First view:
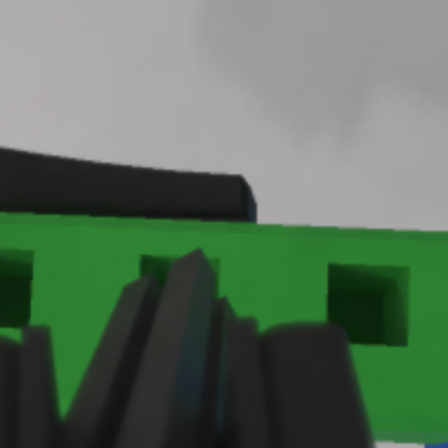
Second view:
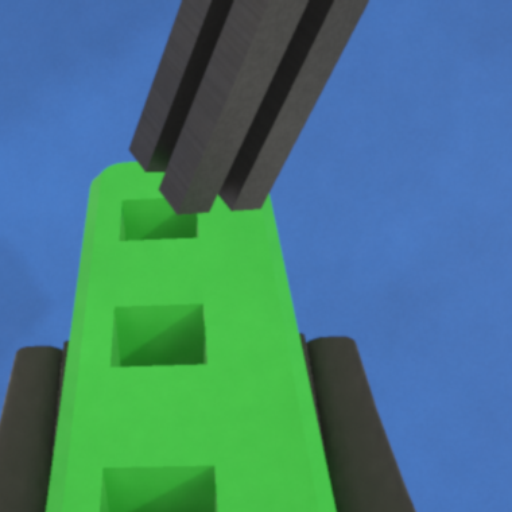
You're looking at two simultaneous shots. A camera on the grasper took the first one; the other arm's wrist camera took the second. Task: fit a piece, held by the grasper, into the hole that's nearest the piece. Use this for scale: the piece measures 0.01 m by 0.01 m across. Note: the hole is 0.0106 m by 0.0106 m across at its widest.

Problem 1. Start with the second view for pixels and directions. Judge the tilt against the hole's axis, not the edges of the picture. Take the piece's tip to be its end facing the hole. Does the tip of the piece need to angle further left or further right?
Further right

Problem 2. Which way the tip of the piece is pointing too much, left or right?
It points too much to the left.

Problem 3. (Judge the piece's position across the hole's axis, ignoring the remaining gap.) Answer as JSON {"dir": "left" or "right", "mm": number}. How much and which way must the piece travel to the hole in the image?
{"dir": "left", "mm": 4.4}

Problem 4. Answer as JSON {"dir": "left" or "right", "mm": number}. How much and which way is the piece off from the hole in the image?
{"dir": "right", "mm": 4.4}

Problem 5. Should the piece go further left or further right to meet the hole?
left

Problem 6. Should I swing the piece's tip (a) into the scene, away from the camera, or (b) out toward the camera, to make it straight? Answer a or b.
b

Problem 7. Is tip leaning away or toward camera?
away

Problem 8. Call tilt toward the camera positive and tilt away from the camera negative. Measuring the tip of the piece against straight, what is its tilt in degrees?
-3°

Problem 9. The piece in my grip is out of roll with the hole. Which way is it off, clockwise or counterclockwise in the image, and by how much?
Counterclockwise, by 30°.
